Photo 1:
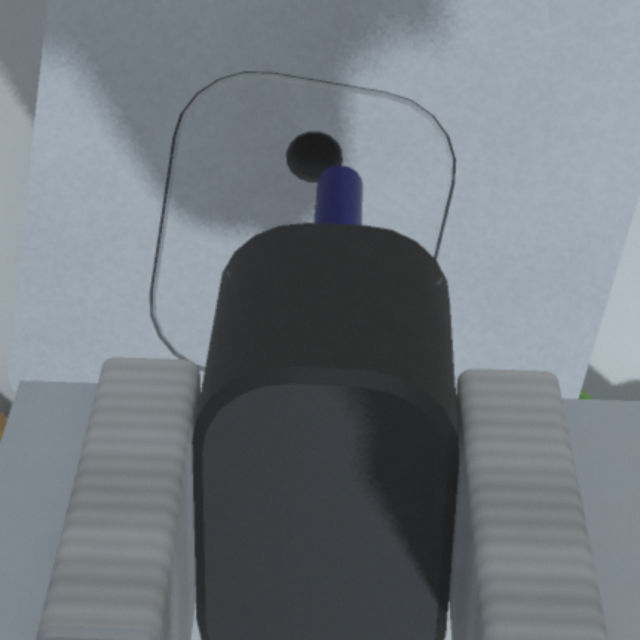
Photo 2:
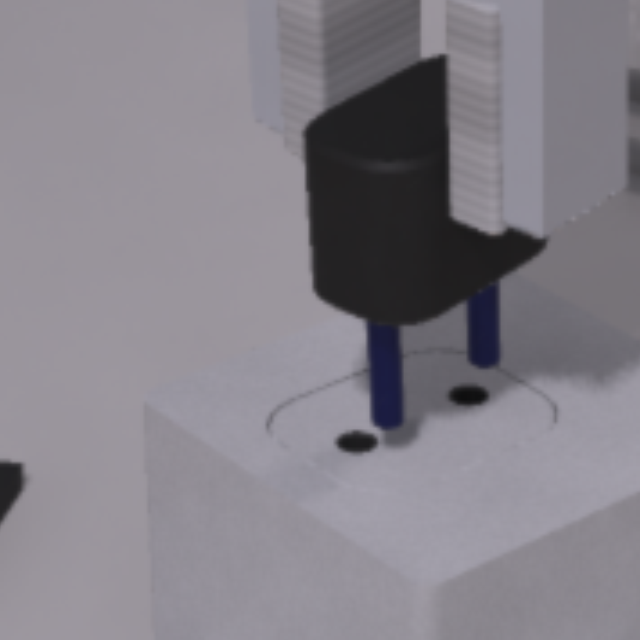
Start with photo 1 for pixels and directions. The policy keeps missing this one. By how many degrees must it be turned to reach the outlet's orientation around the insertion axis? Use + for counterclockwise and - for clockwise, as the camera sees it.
-9°
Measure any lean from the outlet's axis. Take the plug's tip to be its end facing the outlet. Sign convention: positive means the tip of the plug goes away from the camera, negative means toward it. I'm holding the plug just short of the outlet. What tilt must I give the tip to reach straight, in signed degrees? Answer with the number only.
3
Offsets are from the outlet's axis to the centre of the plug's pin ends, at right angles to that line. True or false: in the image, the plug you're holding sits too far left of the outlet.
False
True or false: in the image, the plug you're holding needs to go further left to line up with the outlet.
True
